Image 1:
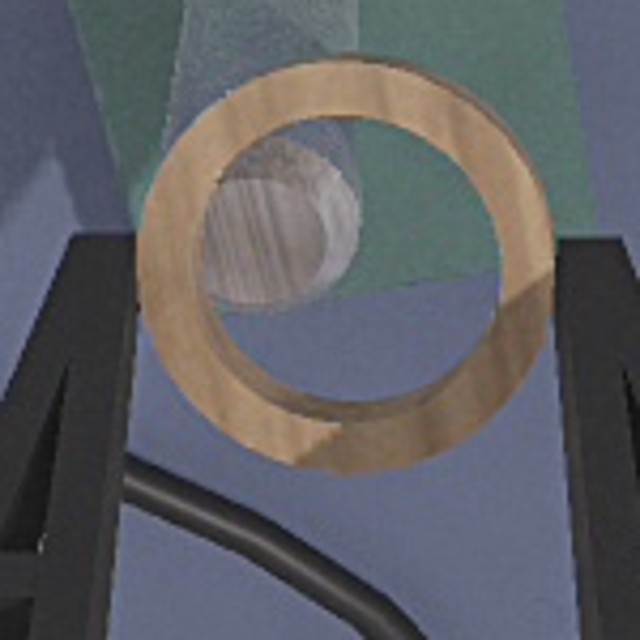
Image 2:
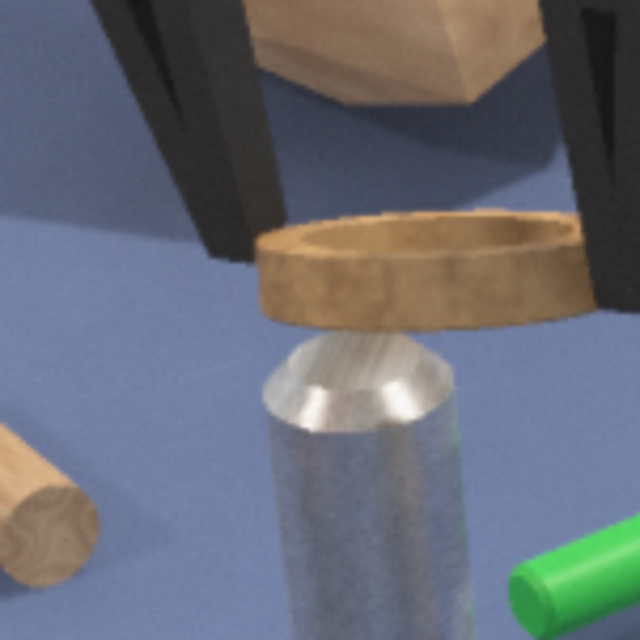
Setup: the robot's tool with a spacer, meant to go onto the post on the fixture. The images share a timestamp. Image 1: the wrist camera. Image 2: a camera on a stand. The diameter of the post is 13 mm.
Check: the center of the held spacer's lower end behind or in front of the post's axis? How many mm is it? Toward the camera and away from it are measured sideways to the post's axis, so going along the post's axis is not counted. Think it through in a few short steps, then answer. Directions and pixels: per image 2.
Image 2: leading end at [441, 305], post at [355, 359]
Image 1: leading end at [351, 254], post at [254, 242]
Let g be the gap along the axis, d the offset away from image 2's camera, and s the offset to the right in image 2
s ≈ 6.1 mm
In image 2 it looks 3.0 mm out along the axis: 0.88 g + 0.47 d - 0.01 s = 3.0
In image 1 it looks 0.3 mm out along the axis: 0.51 g - 0.74 d - 0.44 s = 0.3
Solving: g = 4.1 mm, d = -1.2 mm
So: 1.2 mm in front

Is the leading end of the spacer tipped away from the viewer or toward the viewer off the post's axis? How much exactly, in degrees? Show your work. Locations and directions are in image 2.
If it were straight, the spacer would be seen about 63° from end-on
It's seen about 82° from end-on
Its back end leans 82 - 63 = 19° away from the viewer, so its leading end points toward the viewer
So: 19 degrees toward
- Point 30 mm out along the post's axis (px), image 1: [230, 547]
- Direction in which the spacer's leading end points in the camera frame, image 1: [0.10, -0.24, 0.96]
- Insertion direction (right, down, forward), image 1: [0.00, -0.54, 0.84]
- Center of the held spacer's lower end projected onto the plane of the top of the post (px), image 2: [446, 359]
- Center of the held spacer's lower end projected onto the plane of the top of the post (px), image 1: [351, 220]

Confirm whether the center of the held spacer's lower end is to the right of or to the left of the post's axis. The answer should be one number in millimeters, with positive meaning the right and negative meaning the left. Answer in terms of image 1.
5.9

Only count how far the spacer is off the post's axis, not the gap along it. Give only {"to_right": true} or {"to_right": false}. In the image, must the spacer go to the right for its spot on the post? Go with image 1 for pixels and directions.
{"to_right": false}
